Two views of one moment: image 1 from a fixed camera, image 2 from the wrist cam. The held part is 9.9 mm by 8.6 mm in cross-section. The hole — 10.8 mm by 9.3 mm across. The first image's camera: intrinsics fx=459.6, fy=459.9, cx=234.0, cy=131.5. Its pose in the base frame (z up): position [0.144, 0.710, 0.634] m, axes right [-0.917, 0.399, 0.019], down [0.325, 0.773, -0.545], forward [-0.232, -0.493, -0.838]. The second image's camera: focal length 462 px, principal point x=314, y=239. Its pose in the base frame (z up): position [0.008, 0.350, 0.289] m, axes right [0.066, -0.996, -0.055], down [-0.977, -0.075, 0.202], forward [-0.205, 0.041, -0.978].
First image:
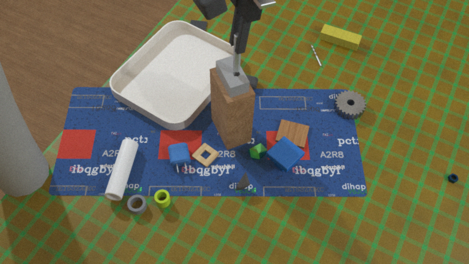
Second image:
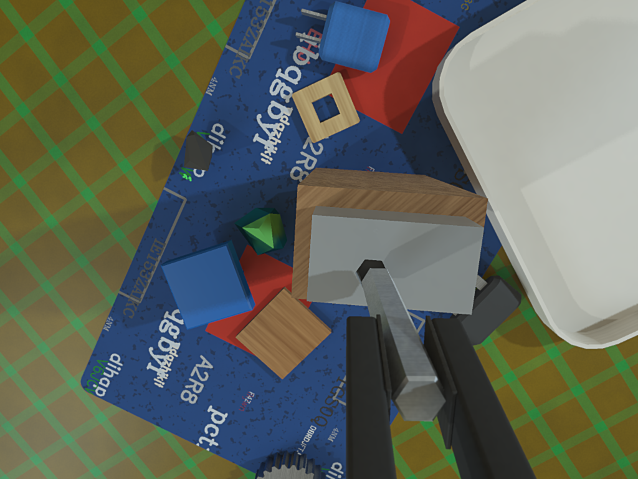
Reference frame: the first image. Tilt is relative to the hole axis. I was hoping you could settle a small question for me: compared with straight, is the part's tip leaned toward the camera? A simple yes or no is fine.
Yes

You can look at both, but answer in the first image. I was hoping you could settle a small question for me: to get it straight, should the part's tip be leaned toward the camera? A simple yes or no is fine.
No

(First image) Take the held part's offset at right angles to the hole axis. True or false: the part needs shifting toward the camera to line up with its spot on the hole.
True

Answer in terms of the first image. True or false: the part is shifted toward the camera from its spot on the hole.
False

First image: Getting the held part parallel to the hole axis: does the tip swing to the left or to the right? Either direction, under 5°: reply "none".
none

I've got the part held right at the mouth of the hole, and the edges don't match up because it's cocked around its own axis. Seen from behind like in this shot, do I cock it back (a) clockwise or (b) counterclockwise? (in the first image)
a

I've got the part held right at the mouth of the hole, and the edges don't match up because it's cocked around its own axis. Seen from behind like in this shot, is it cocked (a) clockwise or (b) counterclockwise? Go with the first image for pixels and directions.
b
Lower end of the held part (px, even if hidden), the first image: x=236, y=70
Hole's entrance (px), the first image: x=236, y=73
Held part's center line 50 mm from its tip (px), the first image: x=237, y=43
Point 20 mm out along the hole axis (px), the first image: x=236, y=63
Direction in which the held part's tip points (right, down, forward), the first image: [-0.03, 0.58, 0.81]
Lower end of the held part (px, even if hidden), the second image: x=377, y=281
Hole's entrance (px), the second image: x=372, y=274
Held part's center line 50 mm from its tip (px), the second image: x=405, y=359
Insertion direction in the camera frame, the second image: [0.06, -0.20, 0.98]
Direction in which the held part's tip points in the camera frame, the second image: [0.02, -0.23, 0.97]
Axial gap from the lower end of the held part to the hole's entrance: 5.7 mm
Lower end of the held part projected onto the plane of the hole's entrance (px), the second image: x=376, y=276
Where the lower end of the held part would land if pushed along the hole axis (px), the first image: x=236, y=72

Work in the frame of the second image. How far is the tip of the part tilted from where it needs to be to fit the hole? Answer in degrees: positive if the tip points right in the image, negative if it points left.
-2°

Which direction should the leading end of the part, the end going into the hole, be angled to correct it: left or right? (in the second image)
right
